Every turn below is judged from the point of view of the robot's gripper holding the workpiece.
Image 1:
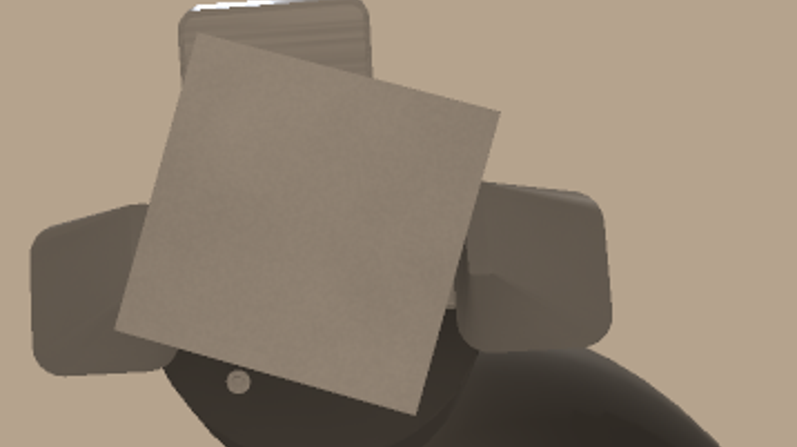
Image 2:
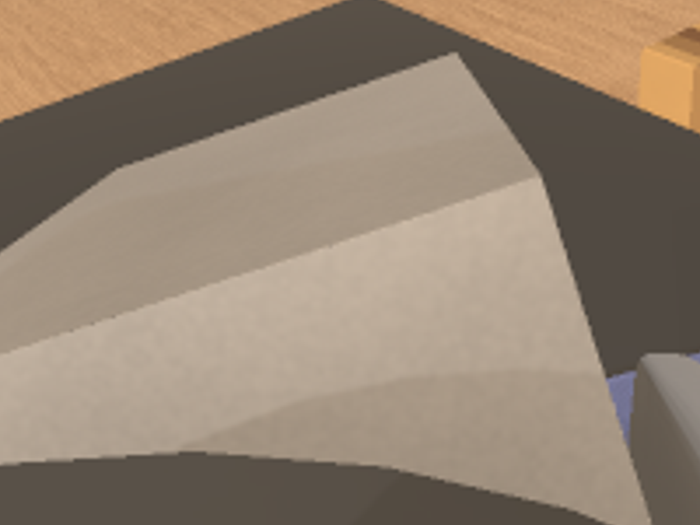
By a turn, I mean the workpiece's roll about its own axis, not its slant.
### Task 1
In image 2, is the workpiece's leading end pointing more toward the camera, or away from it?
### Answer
away

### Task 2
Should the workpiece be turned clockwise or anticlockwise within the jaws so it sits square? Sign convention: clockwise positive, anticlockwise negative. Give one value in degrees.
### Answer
19
